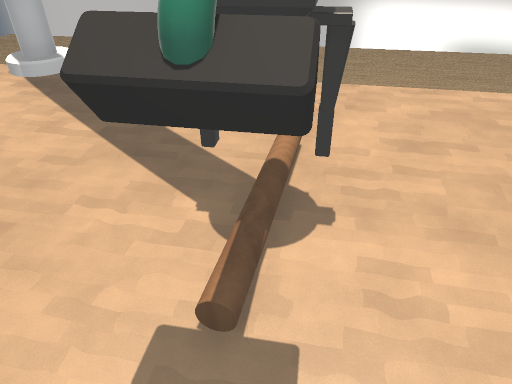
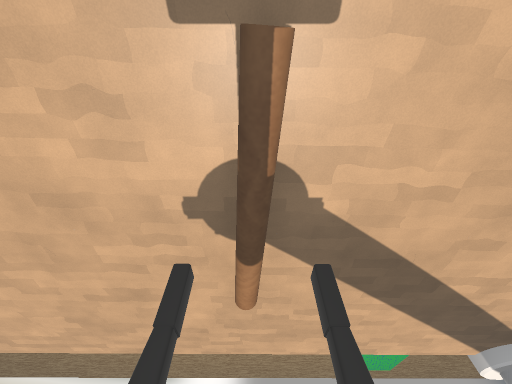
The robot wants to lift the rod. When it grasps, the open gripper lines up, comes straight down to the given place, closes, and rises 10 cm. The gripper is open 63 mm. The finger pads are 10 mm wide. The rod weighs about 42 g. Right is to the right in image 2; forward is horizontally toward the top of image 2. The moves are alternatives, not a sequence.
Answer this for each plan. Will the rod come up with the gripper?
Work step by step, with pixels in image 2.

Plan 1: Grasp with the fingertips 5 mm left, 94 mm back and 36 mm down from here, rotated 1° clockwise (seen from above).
Open fingertips: (213, 295) and (282, 296)
Their height above the table: 11 mm
Way in: clear.
The fingers overlap it by 10 mm from their tips.
Width at the pads: 20 mm
Once gripped, the pads press on it about 5° from head-on.
Weight: about 42 g
Center of mass: (252, 219), 97 mm horizontally from the middle of where it's gripped
The pads can hold that.
Answer: Yes

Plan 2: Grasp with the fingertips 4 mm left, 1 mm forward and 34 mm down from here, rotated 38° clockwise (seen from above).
Open fingertips: (204, 200) and (282, 244)
Their height above the table: 13 mm
Way in: clear.
The fingers overlap it by 7 mm from their tips.
They meet a corner or a slope.
That's too steep for friction to hold.
Answer: No
